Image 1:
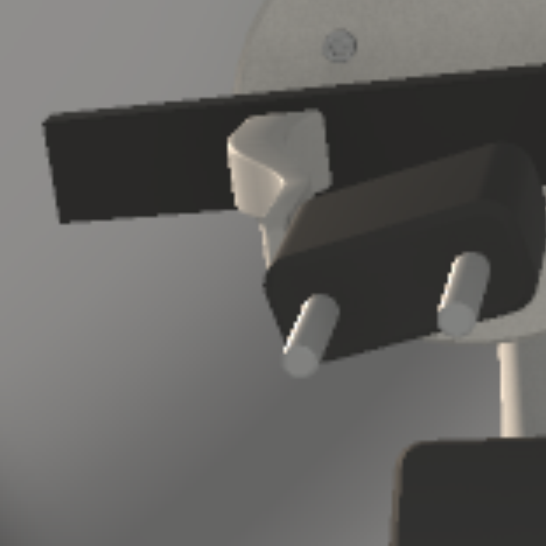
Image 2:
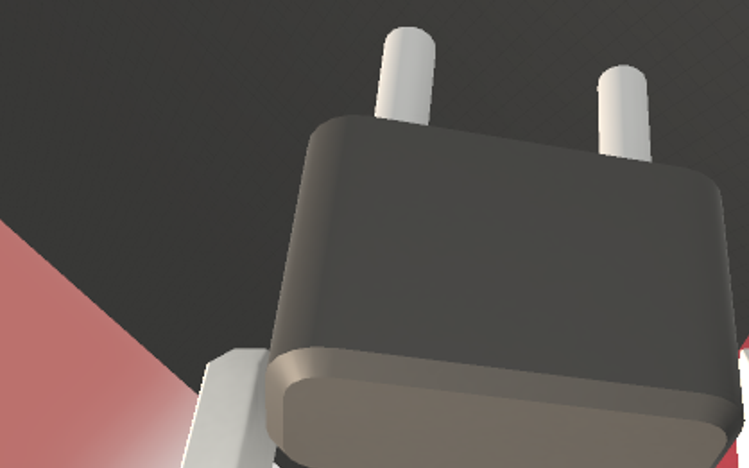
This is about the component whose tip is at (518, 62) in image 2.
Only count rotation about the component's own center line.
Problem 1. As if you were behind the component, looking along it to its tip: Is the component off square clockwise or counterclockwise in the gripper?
clockwise
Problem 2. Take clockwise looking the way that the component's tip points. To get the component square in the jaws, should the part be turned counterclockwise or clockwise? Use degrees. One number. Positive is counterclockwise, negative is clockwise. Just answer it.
+13
